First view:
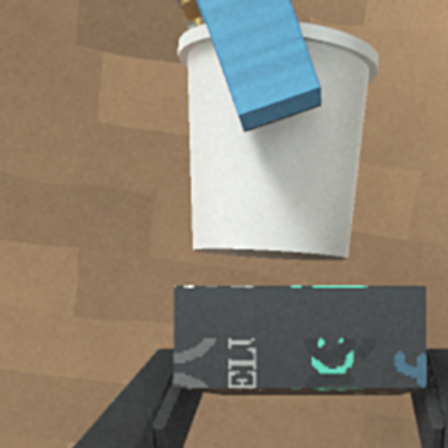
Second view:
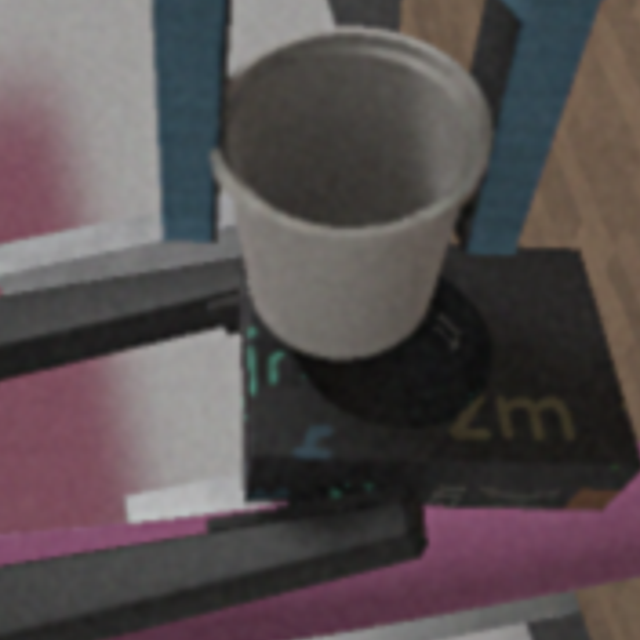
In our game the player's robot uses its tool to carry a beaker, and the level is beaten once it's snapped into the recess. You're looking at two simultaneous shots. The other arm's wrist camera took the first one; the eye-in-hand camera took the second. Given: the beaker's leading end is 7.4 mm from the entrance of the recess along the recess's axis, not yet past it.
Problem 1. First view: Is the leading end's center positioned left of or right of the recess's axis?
Left

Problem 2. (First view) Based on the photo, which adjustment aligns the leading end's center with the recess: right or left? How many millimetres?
Right, 5.6 mm

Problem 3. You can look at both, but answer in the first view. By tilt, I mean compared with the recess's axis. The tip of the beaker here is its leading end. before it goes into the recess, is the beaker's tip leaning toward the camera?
no

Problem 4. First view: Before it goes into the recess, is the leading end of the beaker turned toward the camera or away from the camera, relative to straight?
away

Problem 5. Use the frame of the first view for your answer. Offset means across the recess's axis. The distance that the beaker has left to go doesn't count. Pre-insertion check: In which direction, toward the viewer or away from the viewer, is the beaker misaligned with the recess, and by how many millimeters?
Toward the viewer, 8.3 mm

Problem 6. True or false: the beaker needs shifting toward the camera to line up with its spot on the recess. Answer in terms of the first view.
False

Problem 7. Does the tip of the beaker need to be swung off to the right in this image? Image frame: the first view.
Yes.

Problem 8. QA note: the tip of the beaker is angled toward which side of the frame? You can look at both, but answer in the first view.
Left
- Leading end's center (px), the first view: (271, 254)
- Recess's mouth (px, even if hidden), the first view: (302, 304)
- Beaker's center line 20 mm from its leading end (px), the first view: (276, 135)
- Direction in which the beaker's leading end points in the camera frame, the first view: [-0.05, 0.99, 0.11]
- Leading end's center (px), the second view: (340, 279)
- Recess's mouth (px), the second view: (391, 337)
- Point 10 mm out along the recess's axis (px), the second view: (406, 299)
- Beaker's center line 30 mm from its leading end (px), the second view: (346, 141)
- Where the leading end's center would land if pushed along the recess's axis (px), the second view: (332, 308)
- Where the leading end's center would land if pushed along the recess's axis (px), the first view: (271, 297)

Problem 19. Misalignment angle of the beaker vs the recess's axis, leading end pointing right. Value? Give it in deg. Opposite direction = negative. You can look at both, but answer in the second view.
+6.5

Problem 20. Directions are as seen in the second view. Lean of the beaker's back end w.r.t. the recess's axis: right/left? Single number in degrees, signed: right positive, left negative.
-6.5
